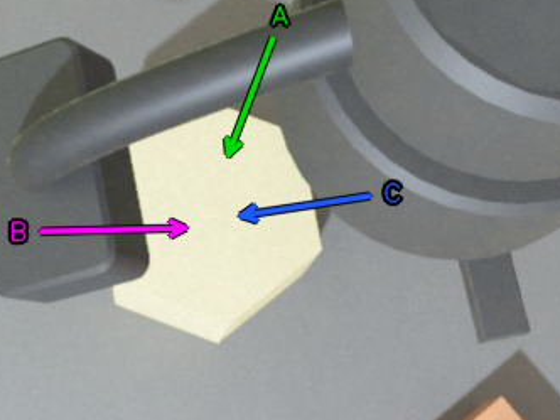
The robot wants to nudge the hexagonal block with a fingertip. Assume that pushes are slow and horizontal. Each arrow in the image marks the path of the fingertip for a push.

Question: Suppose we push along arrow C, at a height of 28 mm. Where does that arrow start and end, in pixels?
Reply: From (369, 196) to (241, 215)

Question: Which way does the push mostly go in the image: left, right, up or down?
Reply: left

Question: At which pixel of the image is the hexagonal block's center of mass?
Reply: (203, 222)

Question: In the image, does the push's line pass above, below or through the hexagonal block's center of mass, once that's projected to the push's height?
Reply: Through it

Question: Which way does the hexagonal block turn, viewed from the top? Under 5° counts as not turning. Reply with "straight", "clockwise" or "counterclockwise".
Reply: straight
